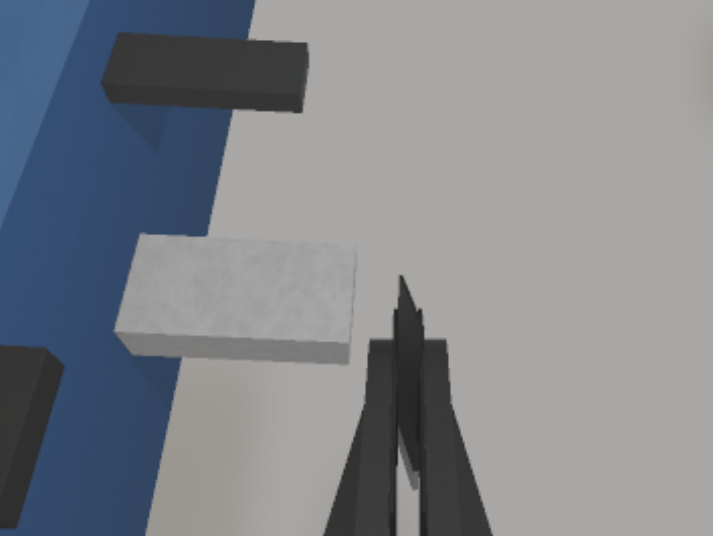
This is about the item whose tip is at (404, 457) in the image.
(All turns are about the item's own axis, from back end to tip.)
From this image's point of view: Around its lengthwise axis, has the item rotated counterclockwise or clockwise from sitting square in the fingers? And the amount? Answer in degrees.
17 degrees counterclockwise
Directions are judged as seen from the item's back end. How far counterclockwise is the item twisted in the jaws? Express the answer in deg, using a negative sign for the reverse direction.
17
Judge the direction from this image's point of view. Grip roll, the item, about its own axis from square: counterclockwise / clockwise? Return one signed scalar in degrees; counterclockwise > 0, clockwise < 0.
17
